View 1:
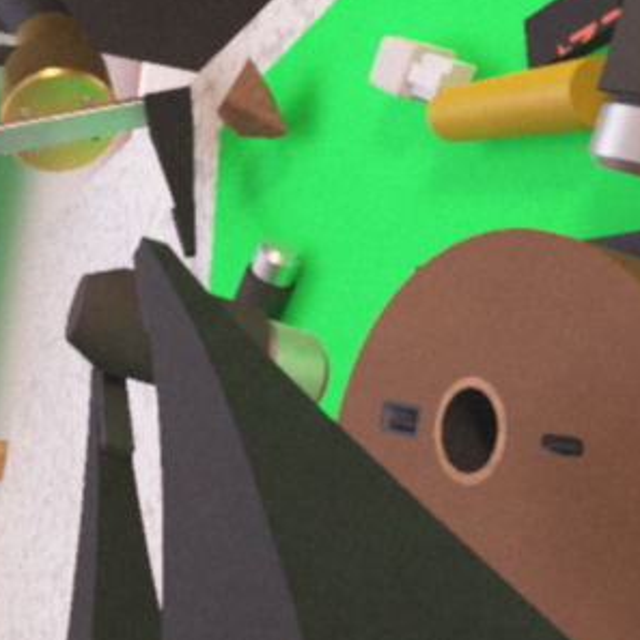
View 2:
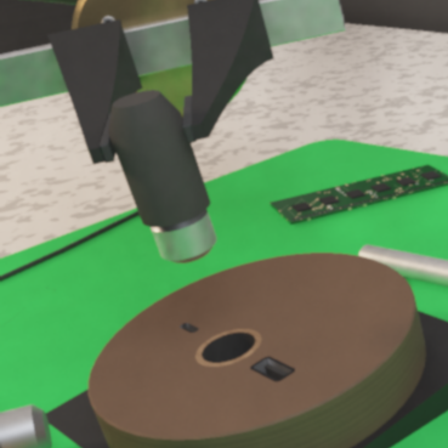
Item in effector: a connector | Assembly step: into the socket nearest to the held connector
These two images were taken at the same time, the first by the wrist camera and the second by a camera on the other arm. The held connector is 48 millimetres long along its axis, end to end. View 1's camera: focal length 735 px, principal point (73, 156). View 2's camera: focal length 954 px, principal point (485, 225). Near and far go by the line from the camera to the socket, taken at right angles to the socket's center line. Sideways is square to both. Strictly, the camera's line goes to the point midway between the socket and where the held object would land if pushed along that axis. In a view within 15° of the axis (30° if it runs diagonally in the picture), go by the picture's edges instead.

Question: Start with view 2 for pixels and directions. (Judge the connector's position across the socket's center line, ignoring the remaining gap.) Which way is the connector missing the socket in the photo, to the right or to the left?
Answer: It's missing it to the left.

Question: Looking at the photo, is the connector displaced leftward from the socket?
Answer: Yes
